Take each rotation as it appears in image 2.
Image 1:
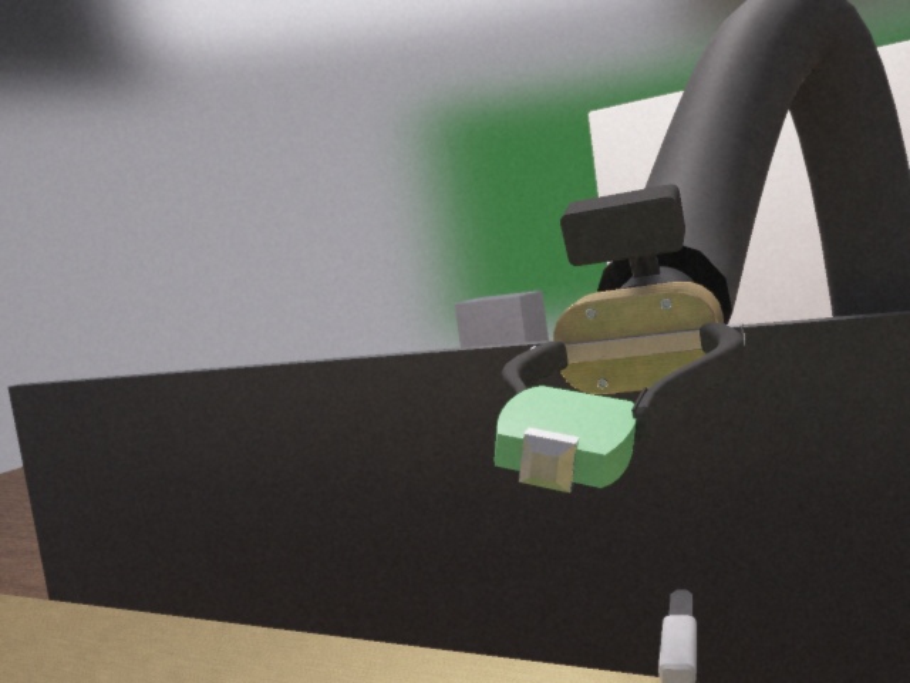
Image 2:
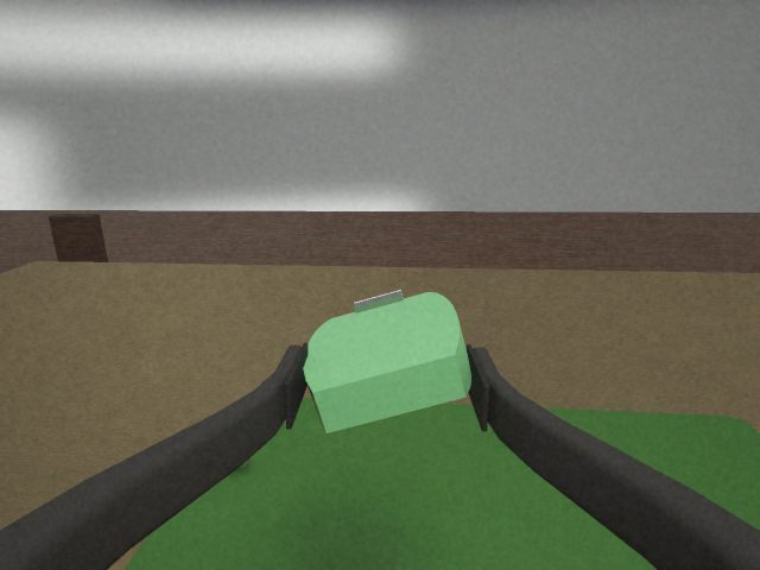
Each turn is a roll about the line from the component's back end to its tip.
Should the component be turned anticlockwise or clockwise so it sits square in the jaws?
clockwise
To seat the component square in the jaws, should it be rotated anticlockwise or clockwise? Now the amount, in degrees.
clockwise, 16°
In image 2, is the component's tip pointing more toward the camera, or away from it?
away
